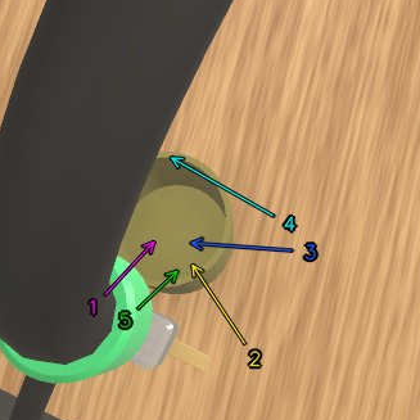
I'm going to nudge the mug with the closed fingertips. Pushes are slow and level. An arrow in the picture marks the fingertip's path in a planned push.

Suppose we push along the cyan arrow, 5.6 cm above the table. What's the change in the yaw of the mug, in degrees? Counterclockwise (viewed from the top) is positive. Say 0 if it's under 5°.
24

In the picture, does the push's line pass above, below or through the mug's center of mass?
Above it

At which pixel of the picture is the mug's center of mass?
(165, 222)

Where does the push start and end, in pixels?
From (273, 215) to (171, 158)
